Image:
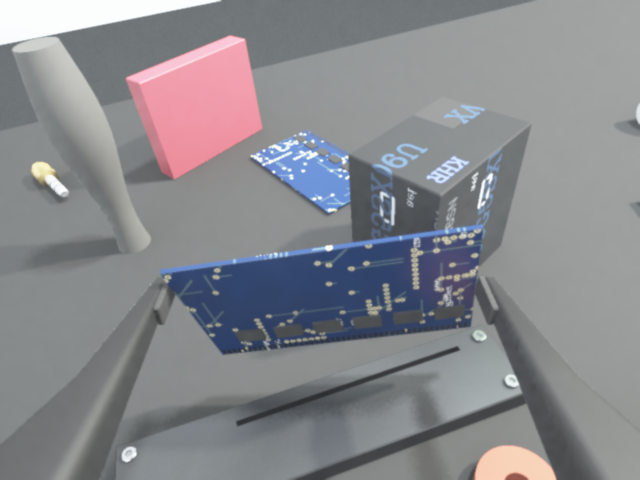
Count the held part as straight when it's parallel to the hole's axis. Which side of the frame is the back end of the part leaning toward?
Left

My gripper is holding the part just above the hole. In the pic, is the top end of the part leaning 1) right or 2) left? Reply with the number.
2

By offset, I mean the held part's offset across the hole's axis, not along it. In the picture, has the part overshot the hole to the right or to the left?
It has overshot to the left.

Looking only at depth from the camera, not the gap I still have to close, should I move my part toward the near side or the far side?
Toward the near side.

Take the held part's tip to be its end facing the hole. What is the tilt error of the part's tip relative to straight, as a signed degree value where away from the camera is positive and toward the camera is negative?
+7°

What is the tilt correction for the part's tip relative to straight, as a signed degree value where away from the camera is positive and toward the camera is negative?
-7°

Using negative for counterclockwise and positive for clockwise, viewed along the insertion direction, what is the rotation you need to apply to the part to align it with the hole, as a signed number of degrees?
-17°

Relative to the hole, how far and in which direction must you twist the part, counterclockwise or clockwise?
Twist it 17° counterclockwise.
